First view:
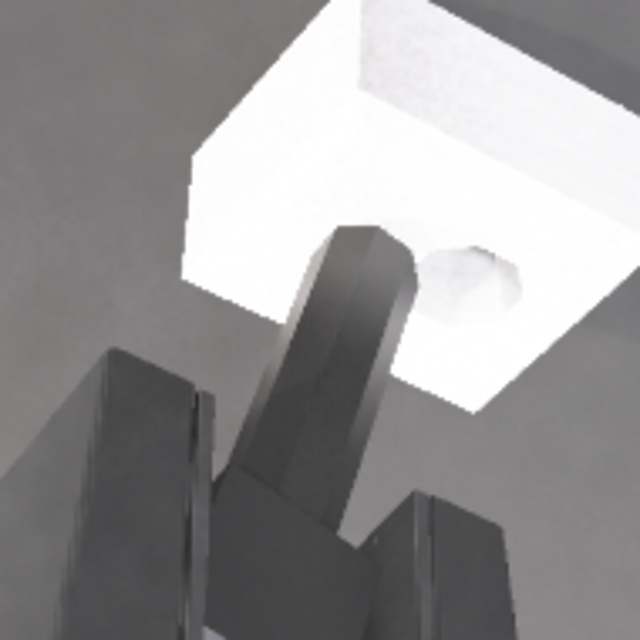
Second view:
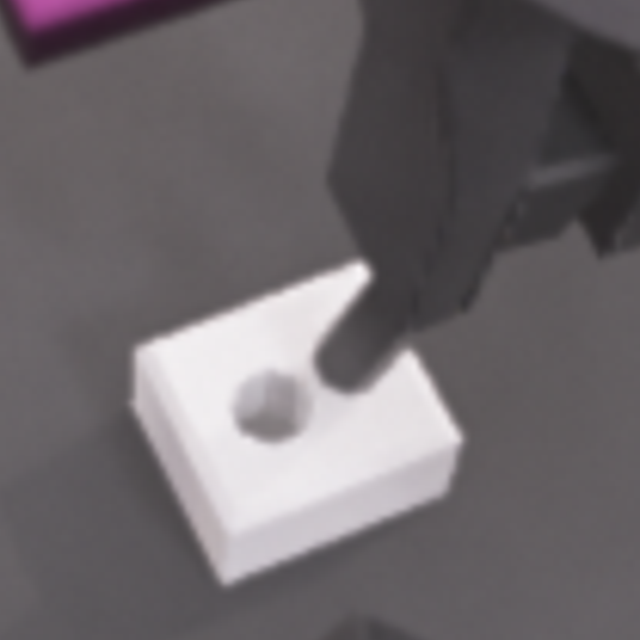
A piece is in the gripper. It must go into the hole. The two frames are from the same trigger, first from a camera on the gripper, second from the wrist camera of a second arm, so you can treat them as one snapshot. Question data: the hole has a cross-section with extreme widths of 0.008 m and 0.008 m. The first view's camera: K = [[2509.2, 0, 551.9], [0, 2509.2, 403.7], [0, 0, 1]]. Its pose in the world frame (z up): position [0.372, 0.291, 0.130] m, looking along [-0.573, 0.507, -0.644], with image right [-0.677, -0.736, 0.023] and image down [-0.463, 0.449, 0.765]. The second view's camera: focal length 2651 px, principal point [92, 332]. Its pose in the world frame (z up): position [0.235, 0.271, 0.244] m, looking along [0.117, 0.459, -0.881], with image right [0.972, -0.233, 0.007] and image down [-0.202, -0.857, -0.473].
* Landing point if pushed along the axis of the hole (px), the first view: [367, 246]
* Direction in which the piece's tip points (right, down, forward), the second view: [-0.30, 0.46, 0.83]
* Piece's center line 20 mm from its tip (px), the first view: [301, 443]
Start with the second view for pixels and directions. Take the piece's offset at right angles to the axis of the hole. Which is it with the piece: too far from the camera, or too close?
Too far from the camera, 4.7 mm.
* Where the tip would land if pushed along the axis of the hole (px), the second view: [341, 375]
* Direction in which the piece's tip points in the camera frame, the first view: [0.13, -0.57, 0.81]
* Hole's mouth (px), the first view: [463, 290]
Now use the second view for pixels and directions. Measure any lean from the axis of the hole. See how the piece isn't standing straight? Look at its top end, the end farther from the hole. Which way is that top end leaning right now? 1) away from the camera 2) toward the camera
1
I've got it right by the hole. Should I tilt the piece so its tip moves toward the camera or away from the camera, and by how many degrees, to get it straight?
Tip away from the camera, 4.2°
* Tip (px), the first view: [366, 268]
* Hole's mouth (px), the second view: [271, 405]
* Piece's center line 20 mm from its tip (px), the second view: [427, 266]
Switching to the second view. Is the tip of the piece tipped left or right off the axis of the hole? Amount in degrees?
Left, 16.6°
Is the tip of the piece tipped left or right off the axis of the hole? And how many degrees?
Left, 16.6°
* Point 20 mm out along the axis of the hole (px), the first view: [463, 521]
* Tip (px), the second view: [343, 365]
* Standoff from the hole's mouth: 2.0 mm
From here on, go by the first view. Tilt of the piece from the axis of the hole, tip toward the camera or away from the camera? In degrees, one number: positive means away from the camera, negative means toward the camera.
14.2
